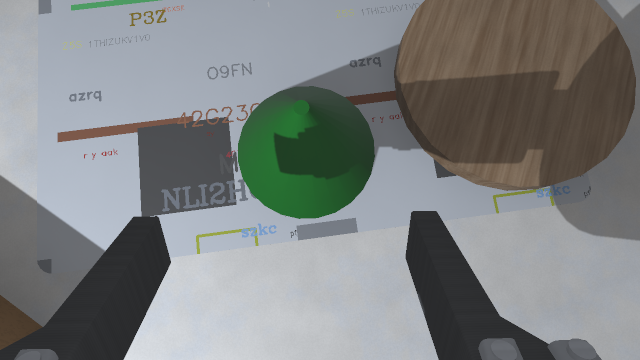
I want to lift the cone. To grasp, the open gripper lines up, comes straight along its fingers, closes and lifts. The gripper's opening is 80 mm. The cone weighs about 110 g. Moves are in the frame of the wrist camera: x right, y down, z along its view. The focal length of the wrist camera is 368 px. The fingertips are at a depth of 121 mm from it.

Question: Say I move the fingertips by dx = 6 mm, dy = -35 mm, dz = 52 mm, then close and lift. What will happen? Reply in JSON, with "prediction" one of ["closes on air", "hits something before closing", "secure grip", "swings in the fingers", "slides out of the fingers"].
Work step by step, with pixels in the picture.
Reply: Open fingertips: [224, 147] and [394, 144]
Their height above the table: 44 mm
Way in: clear.
The fingers overlap it by 9 mm from their tips.
They meet a corner or a slope.
That's too steep for friction to hold.
Answer: {"prediction": "slides out of the fingers"}
